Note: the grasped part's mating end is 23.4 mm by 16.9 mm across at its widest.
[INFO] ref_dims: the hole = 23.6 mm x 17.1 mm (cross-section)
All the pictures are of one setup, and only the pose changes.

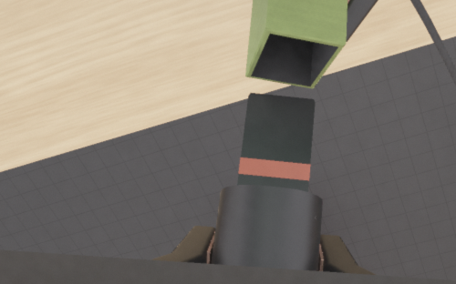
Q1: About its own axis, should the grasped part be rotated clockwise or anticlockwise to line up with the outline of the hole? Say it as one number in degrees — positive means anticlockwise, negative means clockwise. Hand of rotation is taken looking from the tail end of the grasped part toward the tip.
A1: -12
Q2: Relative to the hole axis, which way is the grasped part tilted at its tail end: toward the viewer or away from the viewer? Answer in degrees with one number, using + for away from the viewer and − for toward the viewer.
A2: 0
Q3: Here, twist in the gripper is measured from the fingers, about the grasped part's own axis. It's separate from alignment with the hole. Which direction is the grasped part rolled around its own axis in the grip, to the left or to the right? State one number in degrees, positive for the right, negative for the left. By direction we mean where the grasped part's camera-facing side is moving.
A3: 0
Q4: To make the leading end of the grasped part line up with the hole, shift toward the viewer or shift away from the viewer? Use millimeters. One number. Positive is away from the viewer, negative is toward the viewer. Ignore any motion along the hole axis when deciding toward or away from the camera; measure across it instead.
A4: -11.7
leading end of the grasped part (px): (280, 113)
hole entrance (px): (291, 62)

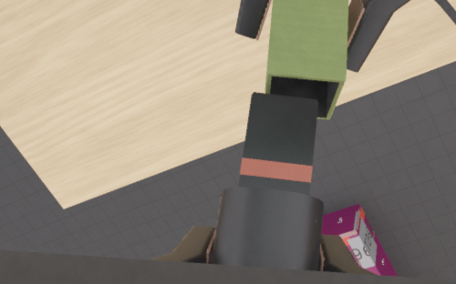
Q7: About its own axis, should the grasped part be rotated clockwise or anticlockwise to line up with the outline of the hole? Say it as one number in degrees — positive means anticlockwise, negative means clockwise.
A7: -2
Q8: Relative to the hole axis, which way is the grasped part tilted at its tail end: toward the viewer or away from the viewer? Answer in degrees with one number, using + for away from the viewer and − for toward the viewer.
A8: +1
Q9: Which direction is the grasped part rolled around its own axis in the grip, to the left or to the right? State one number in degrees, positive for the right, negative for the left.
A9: 0
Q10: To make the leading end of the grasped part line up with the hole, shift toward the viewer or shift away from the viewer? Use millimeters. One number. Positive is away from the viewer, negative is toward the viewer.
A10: -2.0
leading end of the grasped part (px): (283, 112)
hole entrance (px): (301, 98)

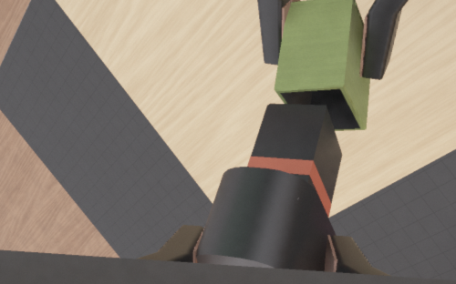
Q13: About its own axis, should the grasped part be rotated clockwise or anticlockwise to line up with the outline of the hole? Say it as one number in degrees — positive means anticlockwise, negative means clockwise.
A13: +4
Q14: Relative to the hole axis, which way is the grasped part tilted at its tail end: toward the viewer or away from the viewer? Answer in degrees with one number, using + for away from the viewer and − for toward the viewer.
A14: -7
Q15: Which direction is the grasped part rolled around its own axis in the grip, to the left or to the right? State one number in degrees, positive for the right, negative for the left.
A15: -19
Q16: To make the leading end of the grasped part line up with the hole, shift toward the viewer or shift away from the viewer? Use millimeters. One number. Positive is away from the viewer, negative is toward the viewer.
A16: -1.5
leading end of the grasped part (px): (307, 128)
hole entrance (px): (322, 111)

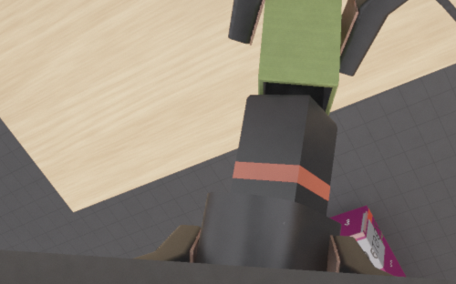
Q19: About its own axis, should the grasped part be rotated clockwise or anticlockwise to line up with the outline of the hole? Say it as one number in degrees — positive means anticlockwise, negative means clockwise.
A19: -24
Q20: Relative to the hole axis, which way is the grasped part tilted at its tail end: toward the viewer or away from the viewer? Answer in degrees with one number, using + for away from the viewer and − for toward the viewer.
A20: +6
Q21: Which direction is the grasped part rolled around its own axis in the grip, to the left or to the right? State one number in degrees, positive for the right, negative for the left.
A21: -25
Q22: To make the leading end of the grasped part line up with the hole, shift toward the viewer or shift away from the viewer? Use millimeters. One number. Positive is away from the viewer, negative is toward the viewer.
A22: 0.0
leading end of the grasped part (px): (295, 109)
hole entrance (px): (295, 103)

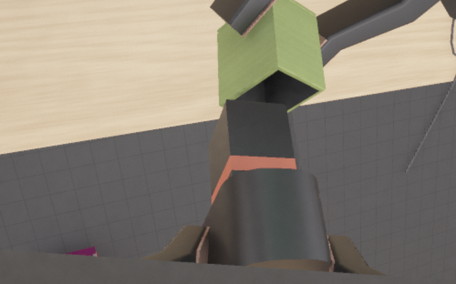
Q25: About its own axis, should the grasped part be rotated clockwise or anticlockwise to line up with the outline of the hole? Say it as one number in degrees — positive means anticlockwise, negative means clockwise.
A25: -26
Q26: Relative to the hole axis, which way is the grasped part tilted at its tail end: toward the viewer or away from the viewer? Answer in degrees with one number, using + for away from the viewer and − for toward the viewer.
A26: -3
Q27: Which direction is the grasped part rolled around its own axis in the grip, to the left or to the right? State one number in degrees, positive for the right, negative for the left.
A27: +15
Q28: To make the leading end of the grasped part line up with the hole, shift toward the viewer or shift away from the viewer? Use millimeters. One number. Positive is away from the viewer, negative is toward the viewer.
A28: +3.3
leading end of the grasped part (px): (245, 124)
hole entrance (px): (272, 98)

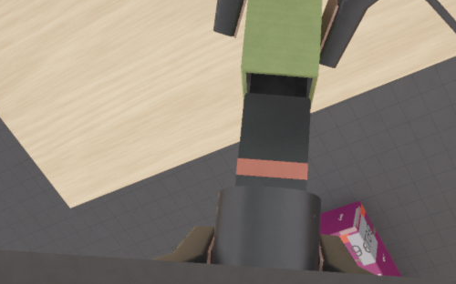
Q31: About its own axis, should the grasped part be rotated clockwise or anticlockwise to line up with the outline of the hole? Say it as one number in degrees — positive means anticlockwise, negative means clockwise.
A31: 0
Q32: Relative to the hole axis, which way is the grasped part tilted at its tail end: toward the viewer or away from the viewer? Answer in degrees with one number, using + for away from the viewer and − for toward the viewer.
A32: 0
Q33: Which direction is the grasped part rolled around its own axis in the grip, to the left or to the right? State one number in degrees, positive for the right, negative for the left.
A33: 0
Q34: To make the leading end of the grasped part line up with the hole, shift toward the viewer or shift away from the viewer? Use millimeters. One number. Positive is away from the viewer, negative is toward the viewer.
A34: 0.0
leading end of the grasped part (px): (276, 112)
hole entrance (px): (278, 94)

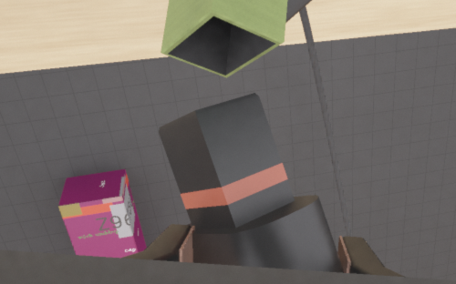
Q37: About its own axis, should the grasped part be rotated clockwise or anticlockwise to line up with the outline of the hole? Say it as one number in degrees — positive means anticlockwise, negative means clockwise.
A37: -5
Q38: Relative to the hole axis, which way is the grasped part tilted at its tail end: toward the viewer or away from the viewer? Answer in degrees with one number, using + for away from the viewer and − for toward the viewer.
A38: +19
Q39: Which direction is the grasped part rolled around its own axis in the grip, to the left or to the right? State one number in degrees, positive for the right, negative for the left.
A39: +34
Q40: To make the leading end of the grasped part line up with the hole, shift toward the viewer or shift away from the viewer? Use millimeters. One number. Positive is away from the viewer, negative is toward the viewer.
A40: -3.3
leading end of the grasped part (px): (205, 110)
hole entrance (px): (220, 48)

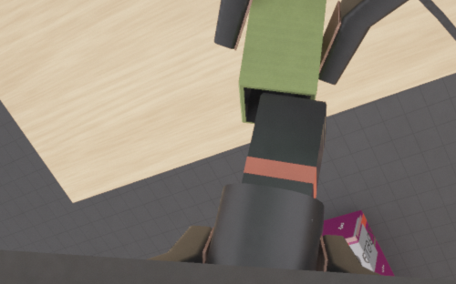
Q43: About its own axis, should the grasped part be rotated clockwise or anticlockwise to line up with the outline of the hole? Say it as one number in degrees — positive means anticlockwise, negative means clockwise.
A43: -6
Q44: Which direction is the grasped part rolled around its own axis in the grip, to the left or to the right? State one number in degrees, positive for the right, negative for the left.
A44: -6
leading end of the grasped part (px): (296, 114)
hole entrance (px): (276, 109)
